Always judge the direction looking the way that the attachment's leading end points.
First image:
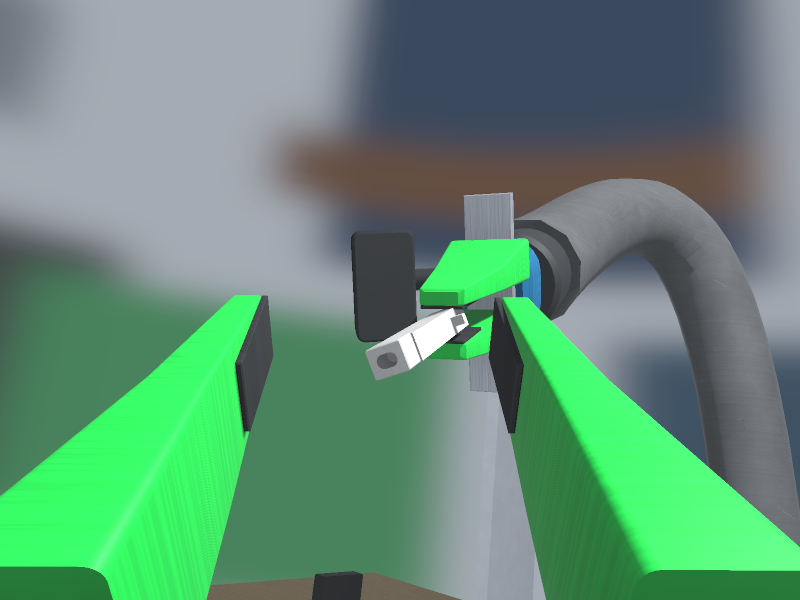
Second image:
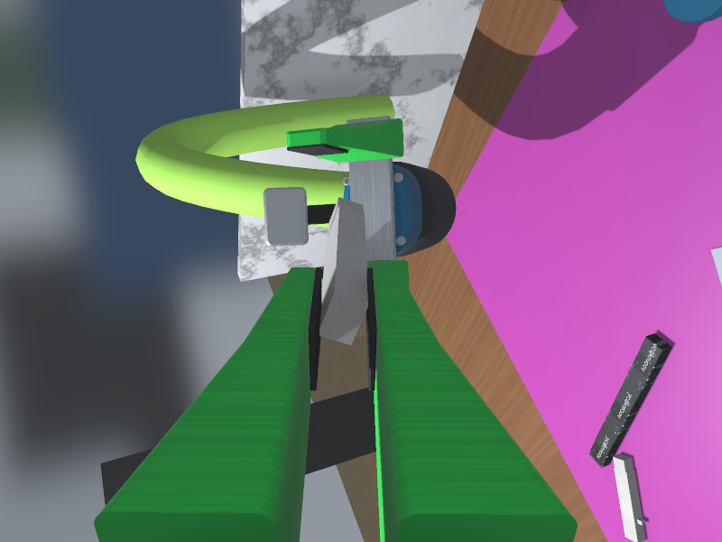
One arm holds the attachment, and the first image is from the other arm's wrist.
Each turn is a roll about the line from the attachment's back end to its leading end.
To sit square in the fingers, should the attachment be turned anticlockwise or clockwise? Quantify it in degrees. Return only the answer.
anticlockwise, 19°
